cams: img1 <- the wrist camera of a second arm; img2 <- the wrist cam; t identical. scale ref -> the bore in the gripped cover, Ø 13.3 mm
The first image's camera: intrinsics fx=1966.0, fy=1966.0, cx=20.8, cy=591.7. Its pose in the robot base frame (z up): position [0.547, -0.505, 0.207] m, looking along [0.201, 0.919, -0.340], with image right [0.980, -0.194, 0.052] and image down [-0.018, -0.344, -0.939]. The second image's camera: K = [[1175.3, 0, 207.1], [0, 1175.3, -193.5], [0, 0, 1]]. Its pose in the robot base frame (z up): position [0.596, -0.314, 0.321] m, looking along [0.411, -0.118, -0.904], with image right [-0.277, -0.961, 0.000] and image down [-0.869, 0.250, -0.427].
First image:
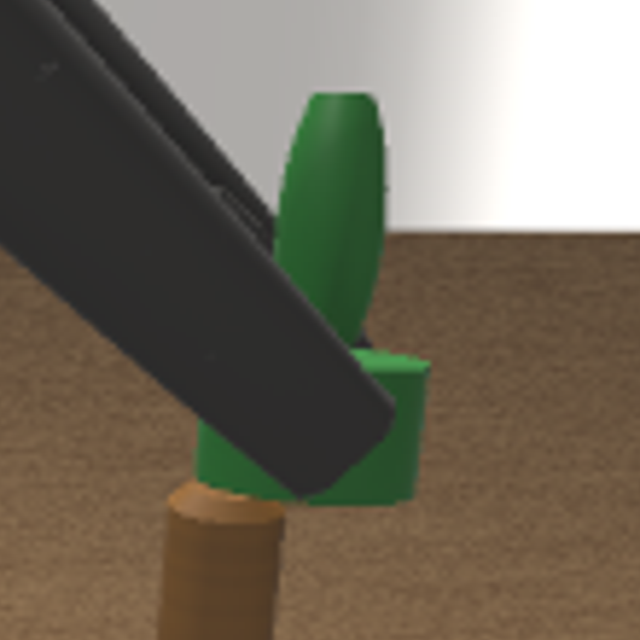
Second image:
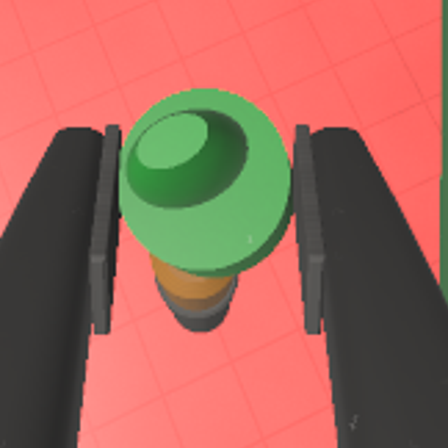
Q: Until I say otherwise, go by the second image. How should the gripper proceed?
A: Tilt the gripped cover's rear end 7° right, pivoting on its lower end. Shift the gripped cover 3 mm left and 8 mm down in the image. Then slide it straight on.
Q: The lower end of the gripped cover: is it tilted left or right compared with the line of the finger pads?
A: right
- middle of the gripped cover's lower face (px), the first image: (303, 486)
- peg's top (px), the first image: (228, 487)
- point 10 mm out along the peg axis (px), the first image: (236, 393)
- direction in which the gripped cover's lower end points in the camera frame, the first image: [-0.07, 0.97, 0.22]
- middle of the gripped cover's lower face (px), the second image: (214, 190)
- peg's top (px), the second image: (194, 249)
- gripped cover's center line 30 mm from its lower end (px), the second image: (184, 154)
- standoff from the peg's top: 2 mm
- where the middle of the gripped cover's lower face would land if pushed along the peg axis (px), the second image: (214, 192)
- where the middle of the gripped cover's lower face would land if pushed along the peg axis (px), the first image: (302, 500)
